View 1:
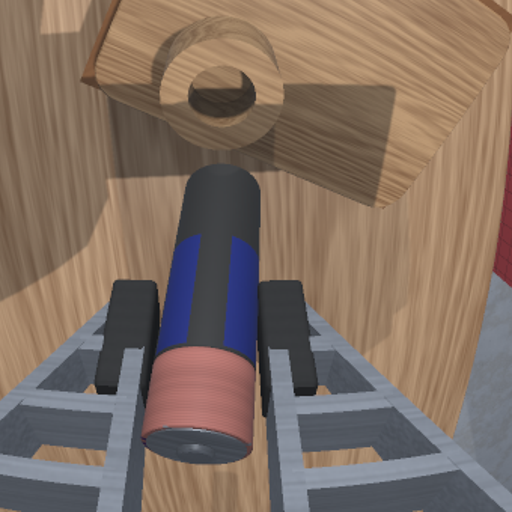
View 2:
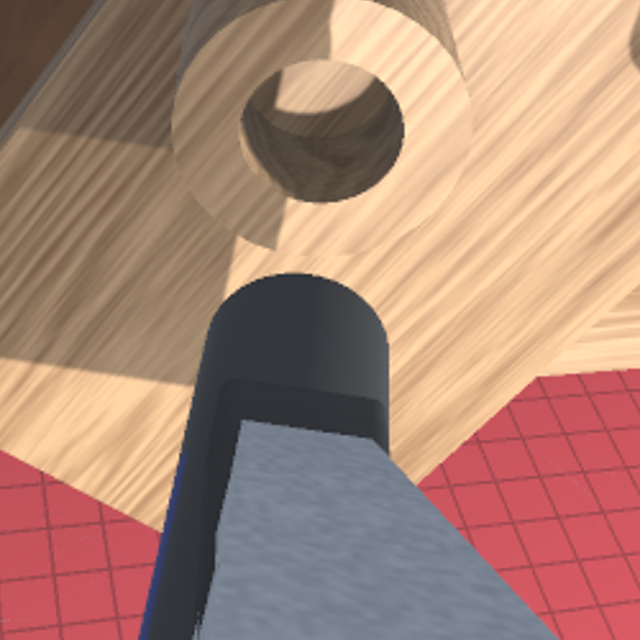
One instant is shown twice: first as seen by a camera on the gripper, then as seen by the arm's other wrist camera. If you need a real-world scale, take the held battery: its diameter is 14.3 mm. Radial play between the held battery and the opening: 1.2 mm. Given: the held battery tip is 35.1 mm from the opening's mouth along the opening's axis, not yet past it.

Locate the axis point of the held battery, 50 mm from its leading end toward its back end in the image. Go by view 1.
(196,448)
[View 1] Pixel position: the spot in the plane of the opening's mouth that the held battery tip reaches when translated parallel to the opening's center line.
(221,107)
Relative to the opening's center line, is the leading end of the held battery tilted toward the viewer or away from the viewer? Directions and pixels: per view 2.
away
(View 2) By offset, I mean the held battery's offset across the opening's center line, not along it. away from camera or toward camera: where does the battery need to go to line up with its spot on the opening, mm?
away from camera, 1 mm
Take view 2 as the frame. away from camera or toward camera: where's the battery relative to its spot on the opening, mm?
toward camera, 1 mm
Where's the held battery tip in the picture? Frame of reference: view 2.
(297,349)
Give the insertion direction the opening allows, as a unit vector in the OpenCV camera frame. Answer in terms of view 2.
[0.00, -0.52, 0.85]
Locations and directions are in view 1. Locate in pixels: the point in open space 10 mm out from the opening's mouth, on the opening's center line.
(222,116)
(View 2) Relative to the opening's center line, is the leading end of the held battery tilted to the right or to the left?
right
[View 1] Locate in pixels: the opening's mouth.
(221,97)
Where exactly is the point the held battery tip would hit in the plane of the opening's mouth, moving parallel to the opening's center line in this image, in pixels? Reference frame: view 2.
(293,128)
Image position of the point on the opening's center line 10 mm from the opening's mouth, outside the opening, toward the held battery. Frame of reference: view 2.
(324,186)
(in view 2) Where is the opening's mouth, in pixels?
(321,133)
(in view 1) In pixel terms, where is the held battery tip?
(223,192)
